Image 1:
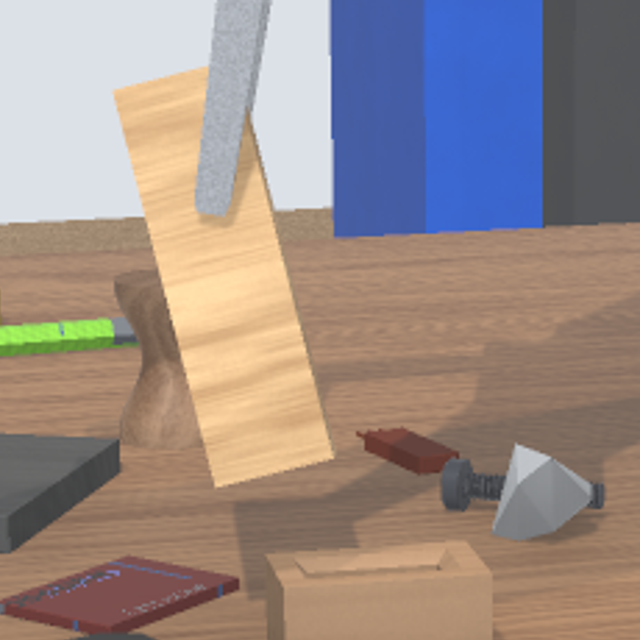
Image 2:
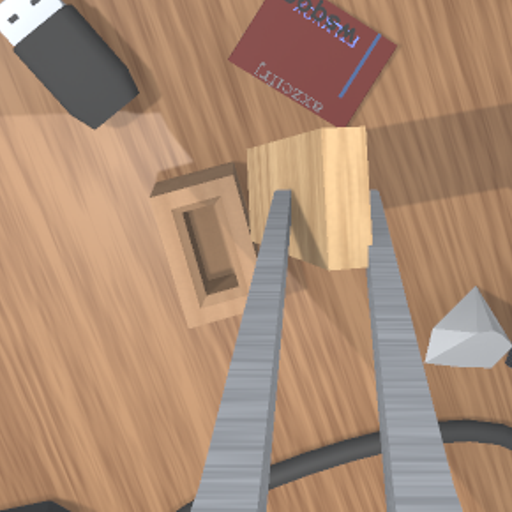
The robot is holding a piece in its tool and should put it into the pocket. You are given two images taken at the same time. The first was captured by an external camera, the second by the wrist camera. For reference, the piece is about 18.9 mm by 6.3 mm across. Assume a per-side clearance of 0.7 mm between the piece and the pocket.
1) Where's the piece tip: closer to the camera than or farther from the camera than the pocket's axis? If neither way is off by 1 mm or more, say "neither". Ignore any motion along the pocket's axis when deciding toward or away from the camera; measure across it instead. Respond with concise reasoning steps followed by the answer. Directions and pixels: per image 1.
Image 1: tip at (276, 471), pocket at (377, 563)
Image 2: tip at (263, 193), pocket at (210, 252)
Let g be the gap along the axis, d the offset away from image 1's camera, and s the offset to the right in image 1
s ≈ -15.1 mm
In image 1 it looks 14.5 mm out along the axis: 0.96 g + 0.28 d + 0.01 s = 14.5
In image 2 it looks 9.8 mm across the axis (right is positive): 0.98 d + 0.19 s = 9.8
Solving: g = 11.5 mm, d = 12.9 mm
Final answer: Farther
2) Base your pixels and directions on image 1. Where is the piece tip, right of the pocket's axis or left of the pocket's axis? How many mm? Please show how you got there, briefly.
Tip at (276, 471), pocket at (377, 563)
Gap along the axis ≈ 11.5 mm
Pushed straight in, it lands at (278, 542)
Its miss has a component of 98.5 px left
Scale that way ≈ 6.51 px/mm
Offset = 98.5 / 6.51 = 15.1 mm
Final answer: Left, 15.1 mm
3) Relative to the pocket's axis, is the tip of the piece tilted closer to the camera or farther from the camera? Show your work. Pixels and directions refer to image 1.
If it were straight, the piece would be seen about 76° from end-on
It's seen about 86° from end-on
Its rear end leans 86 - 76 = 10° farther from the camera, so its tip points closer to the camera
Final answer: Closer
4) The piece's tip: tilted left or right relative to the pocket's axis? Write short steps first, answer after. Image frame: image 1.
Tip at (276, 471)
50 mm back along its center line: (195, 156)
If it were straight, that would be at (269, 149)
The difference has a component of 75.9 px left
At about 6.6 px/mm, that's 75.9 / 6.6 = 11.5 mm
Its rear end leans asin(11.5 / 50) = 13° that way, so its tip points right
Final answer: Right
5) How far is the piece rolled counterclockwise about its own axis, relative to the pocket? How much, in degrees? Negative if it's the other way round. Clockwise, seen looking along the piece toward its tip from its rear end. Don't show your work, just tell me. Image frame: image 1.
-14
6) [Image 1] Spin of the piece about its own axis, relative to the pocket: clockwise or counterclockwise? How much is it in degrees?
Clockwise, 14°
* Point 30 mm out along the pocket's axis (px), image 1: (374, 370)
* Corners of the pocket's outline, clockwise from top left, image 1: (307, 561), (437, 552), (447, 566), (315, 575)
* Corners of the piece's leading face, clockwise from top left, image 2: (246, 149), (276, 147), (280, 238), (250, 240)
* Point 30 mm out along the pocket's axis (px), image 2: (205, 305)
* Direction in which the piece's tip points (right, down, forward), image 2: [-0.25, 0.12, 0.96]
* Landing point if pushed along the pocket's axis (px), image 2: (261, 180)
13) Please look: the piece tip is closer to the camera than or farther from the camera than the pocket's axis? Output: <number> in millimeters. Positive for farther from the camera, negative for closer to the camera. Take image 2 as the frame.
-16.4
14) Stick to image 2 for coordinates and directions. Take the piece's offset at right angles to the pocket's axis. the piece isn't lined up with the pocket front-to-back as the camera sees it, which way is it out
forward, toward the camera
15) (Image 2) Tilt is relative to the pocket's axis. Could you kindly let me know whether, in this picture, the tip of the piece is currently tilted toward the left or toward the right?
The tip is tilted toward the left.
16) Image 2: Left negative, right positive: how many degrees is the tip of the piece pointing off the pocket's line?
-8°
